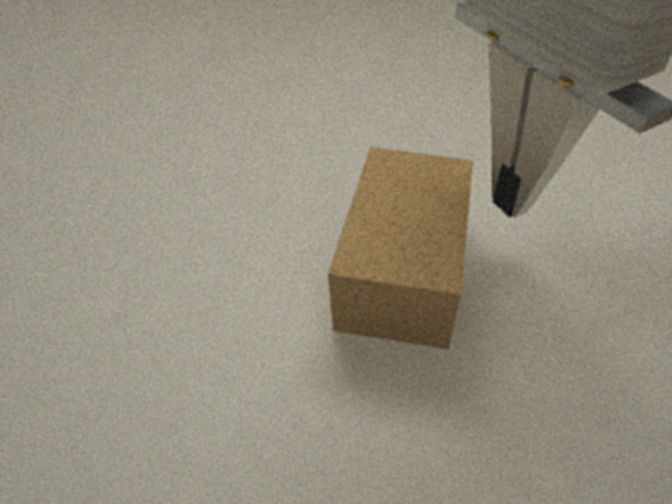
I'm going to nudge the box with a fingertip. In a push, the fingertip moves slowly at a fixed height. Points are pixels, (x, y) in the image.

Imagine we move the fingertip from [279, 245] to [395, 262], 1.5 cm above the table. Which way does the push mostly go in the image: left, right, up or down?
right

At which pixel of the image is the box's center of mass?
[406, 241]

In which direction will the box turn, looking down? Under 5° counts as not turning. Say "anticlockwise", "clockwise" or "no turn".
anticlockwise
